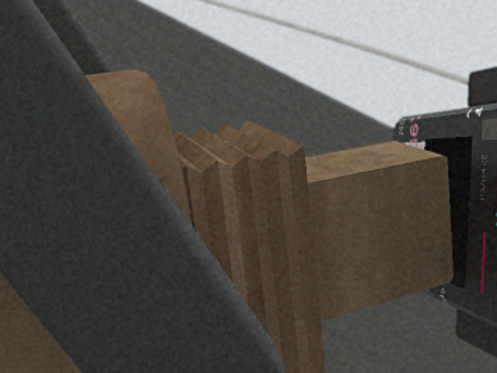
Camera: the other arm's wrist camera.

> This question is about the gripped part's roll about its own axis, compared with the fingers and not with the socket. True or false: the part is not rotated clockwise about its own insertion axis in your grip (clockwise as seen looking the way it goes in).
False

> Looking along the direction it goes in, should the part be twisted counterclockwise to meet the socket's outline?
Yes.

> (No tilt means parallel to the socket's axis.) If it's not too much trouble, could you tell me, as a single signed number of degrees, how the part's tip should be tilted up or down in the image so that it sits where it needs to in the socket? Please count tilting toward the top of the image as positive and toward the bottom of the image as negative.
-14°

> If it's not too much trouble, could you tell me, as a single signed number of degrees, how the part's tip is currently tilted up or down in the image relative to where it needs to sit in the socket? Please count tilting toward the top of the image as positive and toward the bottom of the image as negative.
+14°

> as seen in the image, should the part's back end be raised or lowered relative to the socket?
it should be raised.

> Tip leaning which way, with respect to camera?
Away from the camera.

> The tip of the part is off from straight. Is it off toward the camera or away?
away
